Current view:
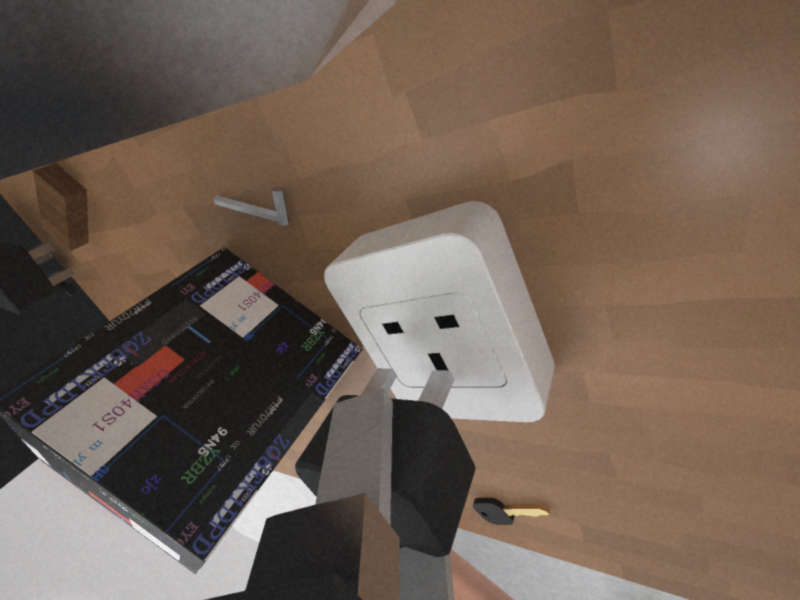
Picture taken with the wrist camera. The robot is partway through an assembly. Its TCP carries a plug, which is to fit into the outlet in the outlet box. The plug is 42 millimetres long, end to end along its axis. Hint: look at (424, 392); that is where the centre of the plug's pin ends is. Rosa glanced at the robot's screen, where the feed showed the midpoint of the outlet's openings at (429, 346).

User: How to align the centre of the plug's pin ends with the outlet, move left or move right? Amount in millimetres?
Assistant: 5.7 mm left

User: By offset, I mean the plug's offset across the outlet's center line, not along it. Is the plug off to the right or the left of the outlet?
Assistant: It's off to the right.

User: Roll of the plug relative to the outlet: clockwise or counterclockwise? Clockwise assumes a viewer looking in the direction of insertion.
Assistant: Clockwise

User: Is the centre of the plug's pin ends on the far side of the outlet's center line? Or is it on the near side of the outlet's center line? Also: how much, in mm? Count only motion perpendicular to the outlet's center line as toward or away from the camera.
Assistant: 10.3 mm to the far side

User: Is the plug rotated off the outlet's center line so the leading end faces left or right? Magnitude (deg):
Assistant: 1° left

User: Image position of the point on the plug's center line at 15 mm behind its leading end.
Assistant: (407, 428)

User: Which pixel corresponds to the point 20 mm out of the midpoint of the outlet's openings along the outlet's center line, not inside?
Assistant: (405, 389)

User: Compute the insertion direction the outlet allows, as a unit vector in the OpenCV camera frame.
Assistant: [0.43, -0.58, 0.70]

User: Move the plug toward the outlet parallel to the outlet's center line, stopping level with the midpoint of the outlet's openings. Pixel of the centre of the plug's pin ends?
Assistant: (435, 371)

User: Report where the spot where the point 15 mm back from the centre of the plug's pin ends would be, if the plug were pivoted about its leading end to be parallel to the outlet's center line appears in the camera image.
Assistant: (406, 427)

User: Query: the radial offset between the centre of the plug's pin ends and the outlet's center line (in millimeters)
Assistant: 11.8
